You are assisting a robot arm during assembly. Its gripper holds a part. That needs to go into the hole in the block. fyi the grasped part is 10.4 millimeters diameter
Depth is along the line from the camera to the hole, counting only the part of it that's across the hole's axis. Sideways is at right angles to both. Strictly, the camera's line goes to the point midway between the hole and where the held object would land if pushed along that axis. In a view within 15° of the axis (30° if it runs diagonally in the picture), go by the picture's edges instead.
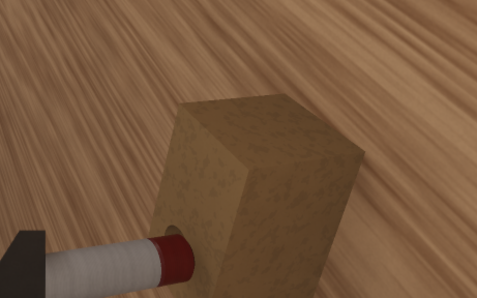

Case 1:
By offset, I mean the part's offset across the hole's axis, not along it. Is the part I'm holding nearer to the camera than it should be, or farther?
It's nearer than it should be.
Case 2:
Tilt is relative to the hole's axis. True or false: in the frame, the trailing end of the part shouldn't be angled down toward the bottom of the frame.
False
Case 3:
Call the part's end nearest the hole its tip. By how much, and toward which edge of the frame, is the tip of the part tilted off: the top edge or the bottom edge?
2° toward the bottom edge
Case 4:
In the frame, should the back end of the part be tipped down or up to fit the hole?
down
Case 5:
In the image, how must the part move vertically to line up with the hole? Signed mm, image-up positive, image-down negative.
+2.2 mm
